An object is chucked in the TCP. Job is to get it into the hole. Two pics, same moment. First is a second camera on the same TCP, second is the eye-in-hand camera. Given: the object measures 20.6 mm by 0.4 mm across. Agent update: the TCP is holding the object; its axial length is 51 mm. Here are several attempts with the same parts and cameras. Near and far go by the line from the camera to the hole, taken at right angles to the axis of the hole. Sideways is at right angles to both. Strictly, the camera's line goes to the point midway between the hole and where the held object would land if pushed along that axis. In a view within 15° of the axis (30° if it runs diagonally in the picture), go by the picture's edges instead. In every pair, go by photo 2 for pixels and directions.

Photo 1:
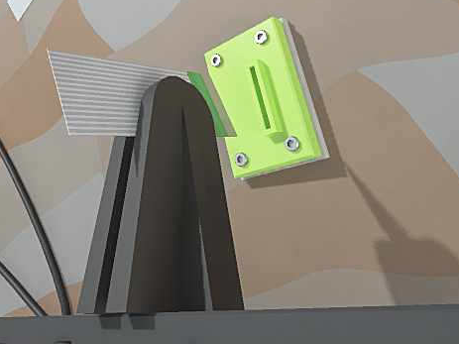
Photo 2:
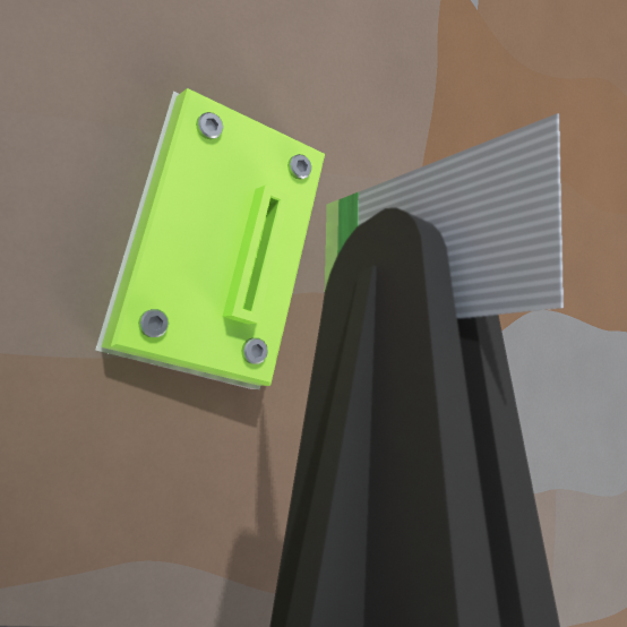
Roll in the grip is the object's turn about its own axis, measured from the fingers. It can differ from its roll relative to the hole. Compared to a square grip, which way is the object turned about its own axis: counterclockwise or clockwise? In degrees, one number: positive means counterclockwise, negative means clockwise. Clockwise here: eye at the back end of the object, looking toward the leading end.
12

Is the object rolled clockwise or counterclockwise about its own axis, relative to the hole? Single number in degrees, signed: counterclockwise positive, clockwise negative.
12

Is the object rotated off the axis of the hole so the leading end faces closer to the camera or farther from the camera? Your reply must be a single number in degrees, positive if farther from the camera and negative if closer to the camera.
4

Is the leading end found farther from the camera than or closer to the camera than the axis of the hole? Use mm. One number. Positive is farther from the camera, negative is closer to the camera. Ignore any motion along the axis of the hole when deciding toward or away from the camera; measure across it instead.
-1.9

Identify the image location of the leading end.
x=326, y=267

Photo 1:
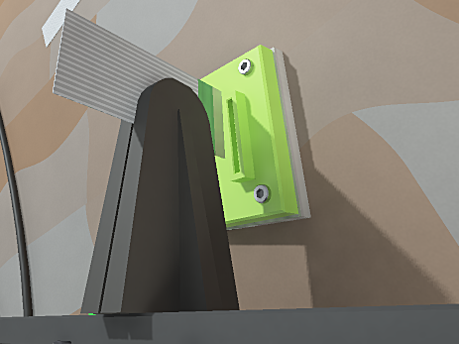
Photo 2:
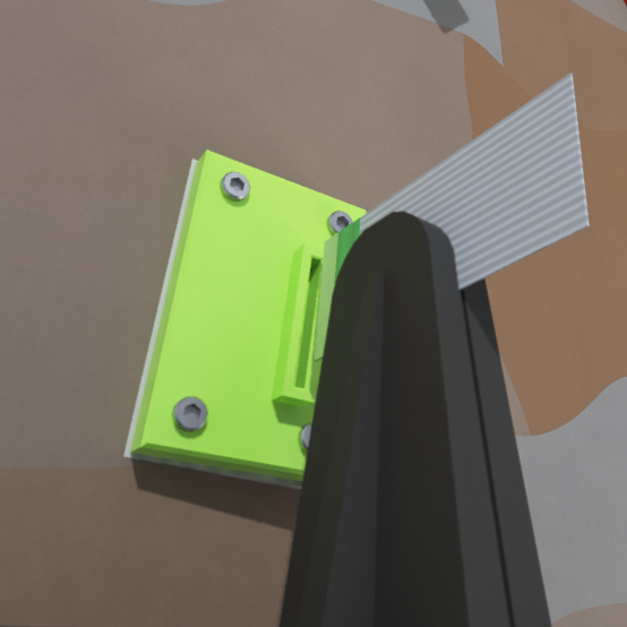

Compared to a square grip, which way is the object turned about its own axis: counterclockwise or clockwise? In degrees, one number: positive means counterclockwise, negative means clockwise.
-1

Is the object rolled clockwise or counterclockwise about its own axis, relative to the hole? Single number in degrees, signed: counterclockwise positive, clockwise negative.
1

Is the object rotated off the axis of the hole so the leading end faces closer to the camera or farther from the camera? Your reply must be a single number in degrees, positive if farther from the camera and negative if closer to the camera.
-7

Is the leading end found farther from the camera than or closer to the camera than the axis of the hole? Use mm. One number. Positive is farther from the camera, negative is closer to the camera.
1.6

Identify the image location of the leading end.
x=320, y=299

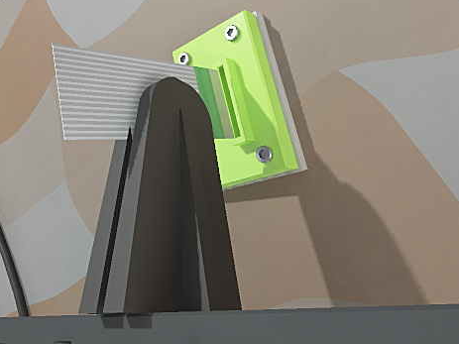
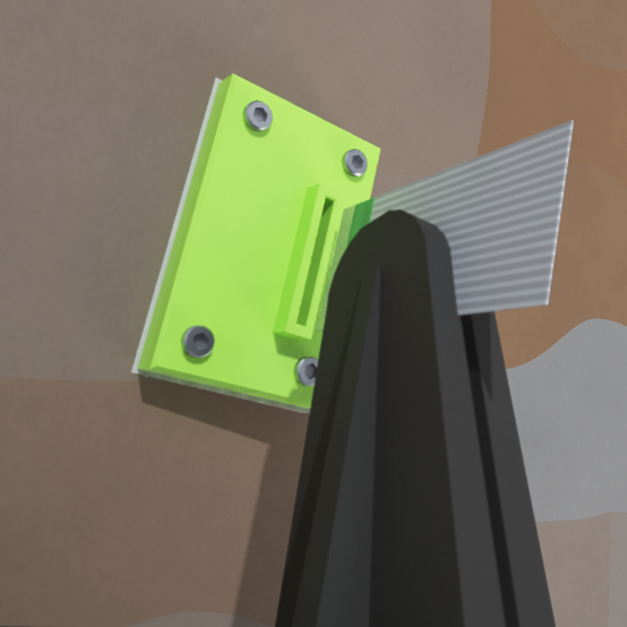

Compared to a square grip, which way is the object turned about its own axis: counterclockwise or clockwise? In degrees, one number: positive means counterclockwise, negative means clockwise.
0

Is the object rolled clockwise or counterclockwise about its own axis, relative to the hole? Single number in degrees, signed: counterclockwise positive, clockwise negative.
0

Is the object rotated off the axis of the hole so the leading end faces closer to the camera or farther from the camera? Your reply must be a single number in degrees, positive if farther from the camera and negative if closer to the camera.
5

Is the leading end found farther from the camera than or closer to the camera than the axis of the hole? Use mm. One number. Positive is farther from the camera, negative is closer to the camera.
0.2

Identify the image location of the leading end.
x=331, y=268

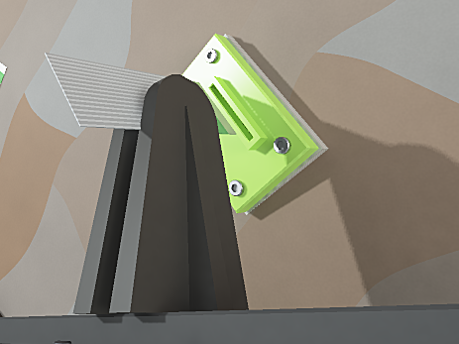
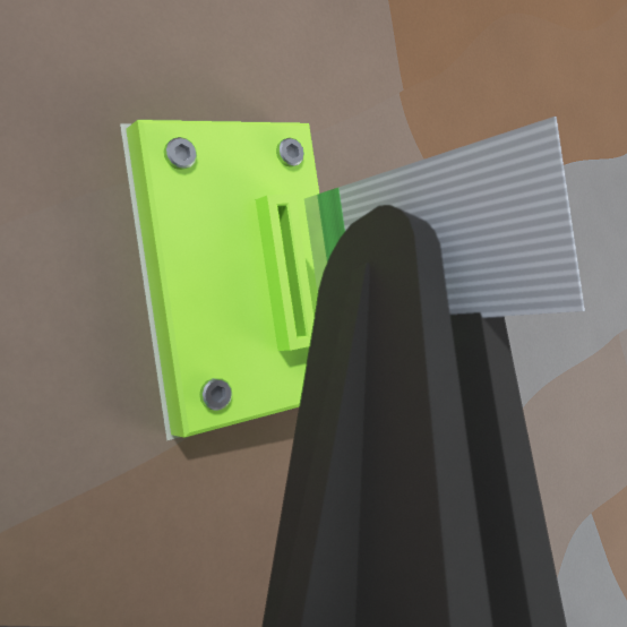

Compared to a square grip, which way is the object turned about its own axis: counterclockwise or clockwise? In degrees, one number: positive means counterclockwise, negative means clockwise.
24

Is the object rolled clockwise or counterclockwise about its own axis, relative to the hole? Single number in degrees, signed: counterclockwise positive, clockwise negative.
0

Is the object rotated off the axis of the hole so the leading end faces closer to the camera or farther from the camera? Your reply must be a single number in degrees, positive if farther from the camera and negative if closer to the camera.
0

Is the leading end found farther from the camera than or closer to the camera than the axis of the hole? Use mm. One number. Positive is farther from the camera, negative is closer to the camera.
0.3

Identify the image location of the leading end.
x=314, y=262

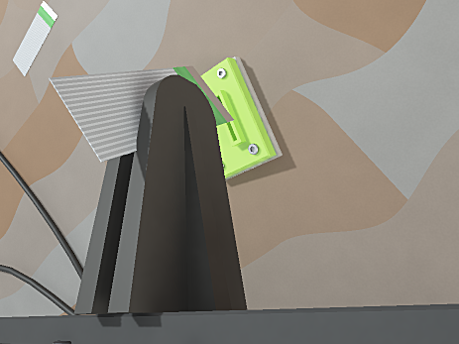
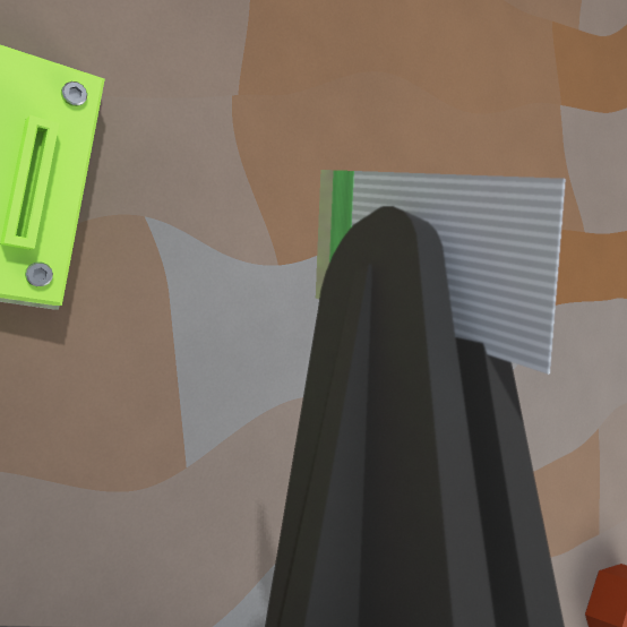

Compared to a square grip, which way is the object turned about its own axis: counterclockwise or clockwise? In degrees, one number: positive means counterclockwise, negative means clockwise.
19

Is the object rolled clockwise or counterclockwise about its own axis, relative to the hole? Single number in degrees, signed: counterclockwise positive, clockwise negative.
12

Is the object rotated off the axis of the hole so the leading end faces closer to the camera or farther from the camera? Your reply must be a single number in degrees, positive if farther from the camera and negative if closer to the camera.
5

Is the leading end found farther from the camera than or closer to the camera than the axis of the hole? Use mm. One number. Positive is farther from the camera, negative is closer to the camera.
24.6

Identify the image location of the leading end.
x=319, y=234
